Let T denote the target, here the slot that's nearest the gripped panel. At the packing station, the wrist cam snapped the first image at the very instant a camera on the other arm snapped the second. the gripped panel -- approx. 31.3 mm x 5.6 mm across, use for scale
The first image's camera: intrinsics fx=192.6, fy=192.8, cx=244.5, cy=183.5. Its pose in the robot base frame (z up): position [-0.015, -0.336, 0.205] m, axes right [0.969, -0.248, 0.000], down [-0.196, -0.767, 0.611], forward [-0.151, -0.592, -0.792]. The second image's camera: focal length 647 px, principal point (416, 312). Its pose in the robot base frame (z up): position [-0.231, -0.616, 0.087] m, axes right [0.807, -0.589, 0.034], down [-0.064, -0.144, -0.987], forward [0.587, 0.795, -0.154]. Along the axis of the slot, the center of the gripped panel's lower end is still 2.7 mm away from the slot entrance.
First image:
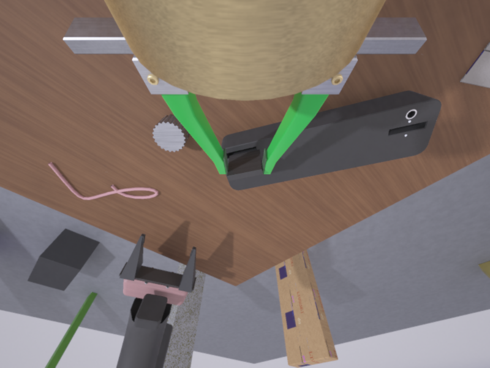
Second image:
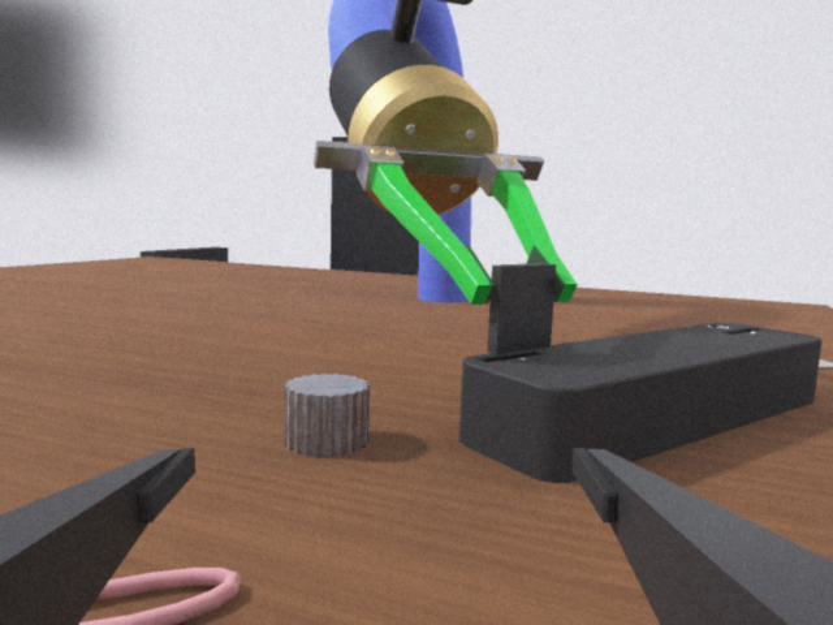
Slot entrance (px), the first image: (241, 153)
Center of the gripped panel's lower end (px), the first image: (245, 154)
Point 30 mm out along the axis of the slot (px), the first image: (240, 169)
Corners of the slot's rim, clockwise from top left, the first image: (225, 154), (255, 147), (257, 152), (227, 159)
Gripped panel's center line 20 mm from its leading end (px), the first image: (244, 165)
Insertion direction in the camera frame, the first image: [0.00, -0.61, 0.79]
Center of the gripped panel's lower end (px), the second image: (519, 349)
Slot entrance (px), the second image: (510, 356)
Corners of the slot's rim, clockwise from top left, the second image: (476, 358), (532, 351), (543, 353), (487, 362)
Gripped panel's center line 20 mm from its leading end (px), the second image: (522, 302)
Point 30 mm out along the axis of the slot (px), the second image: (515, 284)
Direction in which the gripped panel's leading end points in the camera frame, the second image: [-0.04, 0.98, 0.17]
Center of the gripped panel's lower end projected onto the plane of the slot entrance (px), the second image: (519, 356)
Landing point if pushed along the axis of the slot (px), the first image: (245, 153)
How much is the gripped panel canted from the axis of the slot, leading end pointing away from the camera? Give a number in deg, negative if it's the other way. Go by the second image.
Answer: 1
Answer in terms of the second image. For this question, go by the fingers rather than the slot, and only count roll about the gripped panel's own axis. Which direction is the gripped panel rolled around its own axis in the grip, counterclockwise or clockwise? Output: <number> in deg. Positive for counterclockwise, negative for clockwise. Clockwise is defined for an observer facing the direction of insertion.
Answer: 14
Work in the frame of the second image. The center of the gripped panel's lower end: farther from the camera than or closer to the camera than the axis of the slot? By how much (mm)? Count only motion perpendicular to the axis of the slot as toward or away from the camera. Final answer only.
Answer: 2 mm farther
